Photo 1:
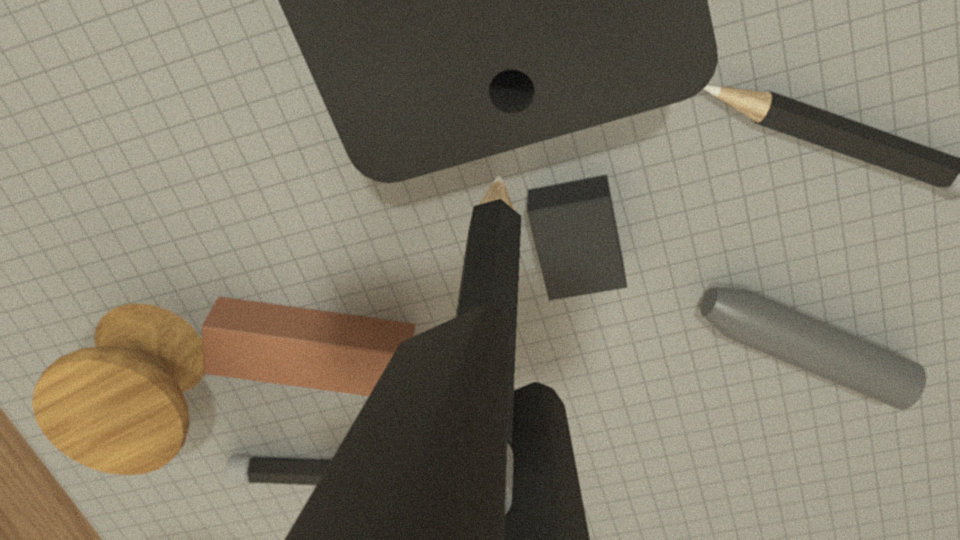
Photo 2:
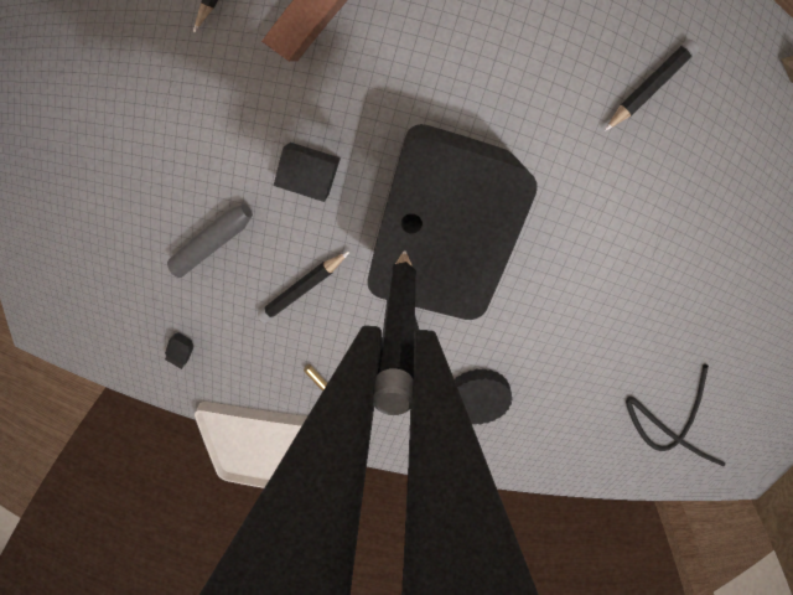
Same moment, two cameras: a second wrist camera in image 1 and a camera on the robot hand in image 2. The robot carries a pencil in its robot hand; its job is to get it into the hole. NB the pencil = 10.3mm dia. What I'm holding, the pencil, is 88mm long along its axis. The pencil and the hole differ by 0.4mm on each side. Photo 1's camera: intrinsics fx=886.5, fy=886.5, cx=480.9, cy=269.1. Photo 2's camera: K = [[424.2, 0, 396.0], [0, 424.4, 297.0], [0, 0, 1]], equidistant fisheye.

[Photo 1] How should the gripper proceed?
Shift the pencil 1 mm right and 4 mm closer to the camera. Then guide it straight in.
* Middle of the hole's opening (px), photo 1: (511,91)
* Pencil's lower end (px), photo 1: (499,178)
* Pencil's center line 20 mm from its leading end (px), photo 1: (494,226)
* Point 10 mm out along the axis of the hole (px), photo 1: (510,107)
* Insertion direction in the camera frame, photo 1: [0.06, -0.52, 0.85]
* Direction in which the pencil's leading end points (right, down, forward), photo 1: [0.06, -0.52, 0.85]
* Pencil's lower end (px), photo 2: (404,251)
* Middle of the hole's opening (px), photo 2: (411,223)
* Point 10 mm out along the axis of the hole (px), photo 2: (411,231)
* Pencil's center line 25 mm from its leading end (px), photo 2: (402,280)
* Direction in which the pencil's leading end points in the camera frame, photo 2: [0.05, -0.52, 0.85]
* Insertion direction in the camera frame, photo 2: [0.05, -0.52, 0.85]
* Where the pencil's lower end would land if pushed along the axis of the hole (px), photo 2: (407,218)
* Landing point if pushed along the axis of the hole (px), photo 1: (506,105)
